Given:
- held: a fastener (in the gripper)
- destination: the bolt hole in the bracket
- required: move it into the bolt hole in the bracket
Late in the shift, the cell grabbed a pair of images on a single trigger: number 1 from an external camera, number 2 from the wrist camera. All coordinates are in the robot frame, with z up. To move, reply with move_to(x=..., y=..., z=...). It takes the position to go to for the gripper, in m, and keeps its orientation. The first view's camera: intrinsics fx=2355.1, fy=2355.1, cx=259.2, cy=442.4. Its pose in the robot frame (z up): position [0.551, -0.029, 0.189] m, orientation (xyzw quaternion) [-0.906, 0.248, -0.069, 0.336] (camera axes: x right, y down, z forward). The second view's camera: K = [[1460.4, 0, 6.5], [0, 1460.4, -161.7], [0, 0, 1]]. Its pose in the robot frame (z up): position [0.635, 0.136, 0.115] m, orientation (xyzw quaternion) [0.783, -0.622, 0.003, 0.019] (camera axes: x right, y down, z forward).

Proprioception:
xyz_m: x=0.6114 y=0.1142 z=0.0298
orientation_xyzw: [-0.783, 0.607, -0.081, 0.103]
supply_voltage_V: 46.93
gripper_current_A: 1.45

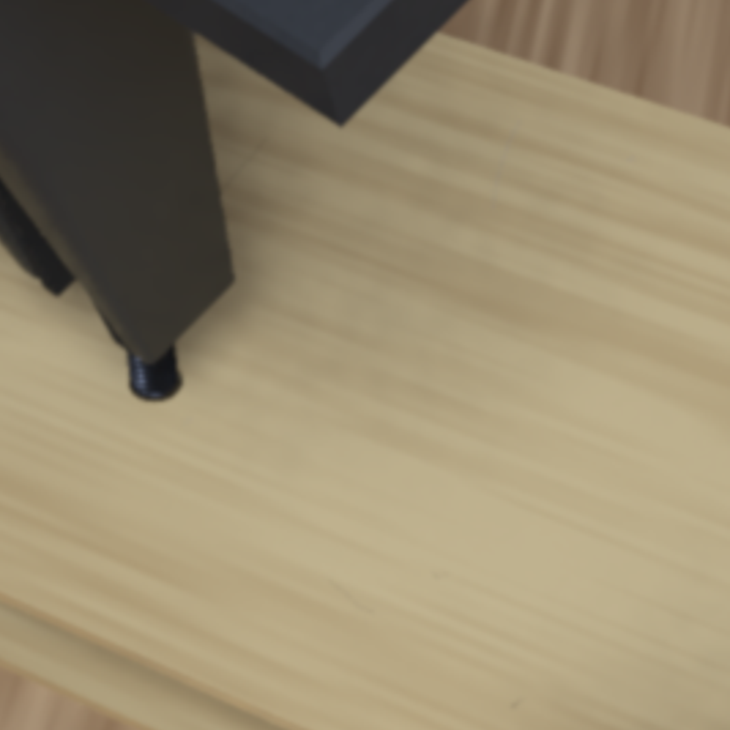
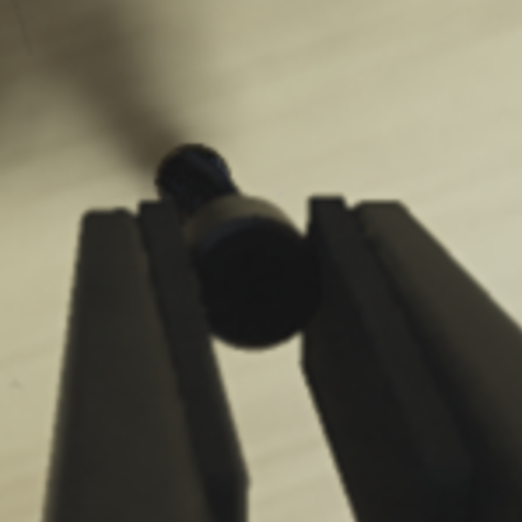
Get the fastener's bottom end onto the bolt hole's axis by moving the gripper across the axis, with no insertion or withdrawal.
move_to(x=0.6115, y=0.1141, z=0.0298)
